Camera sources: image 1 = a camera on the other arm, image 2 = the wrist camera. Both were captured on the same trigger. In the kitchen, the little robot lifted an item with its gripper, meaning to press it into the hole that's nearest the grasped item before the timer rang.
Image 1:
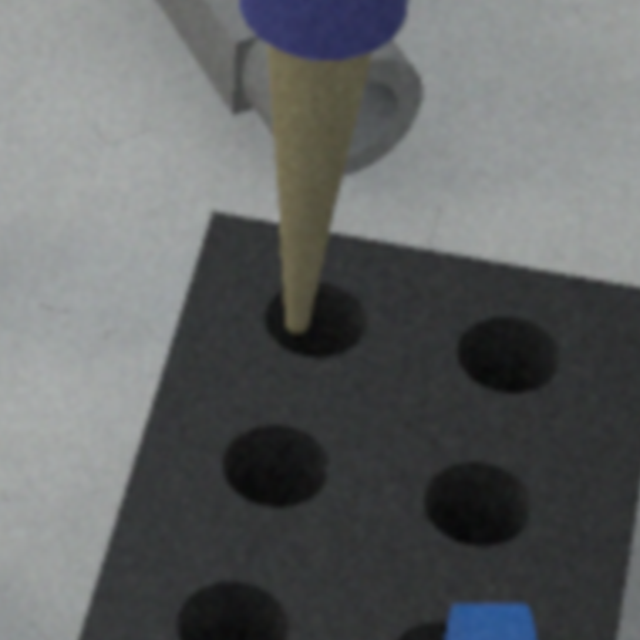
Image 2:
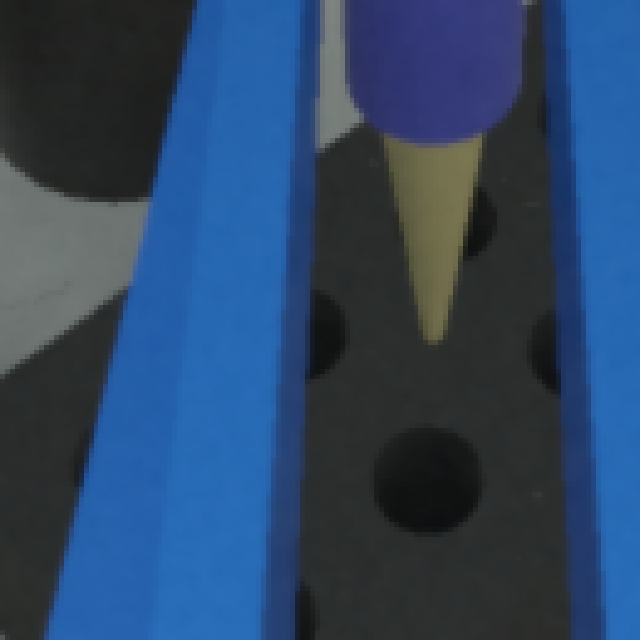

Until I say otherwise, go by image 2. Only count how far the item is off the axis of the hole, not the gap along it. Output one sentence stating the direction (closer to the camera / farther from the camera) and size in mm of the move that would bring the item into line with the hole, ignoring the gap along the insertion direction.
Move it 2.2 mm closer to the camera.
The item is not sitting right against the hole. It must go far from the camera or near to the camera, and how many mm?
Near to the camera, by 2.2 mm.
